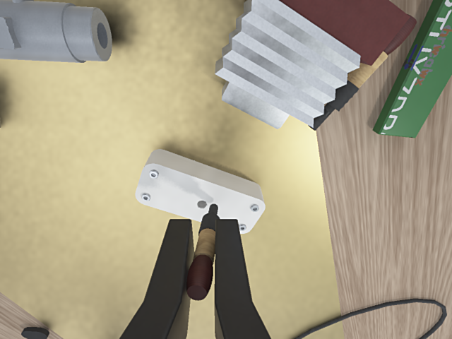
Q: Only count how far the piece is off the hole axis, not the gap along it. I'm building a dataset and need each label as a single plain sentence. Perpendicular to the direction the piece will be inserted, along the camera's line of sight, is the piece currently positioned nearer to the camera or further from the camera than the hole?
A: It is positioned nearer to the camera.
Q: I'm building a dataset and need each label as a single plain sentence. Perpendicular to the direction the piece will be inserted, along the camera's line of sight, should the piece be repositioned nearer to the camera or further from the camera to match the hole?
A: It should be repositioned further from the camera.
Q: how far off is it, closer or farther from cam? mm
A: closer, 1.6 mm
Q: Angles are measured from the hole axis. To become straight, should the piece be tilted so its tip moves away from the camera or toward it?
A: It should be tilted so its tip moves toward the camera.
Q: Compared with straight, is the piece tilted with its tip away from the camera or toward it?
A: It's tilted with its tip away from the camera.
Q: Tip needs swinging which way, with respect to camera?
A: Toward the camera.
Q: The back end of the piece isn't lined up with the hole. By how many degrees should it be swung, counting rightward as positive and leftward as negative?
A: +5°
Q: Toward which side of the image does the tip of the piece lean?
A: Right
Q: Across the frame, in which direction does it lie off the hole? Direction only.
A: right
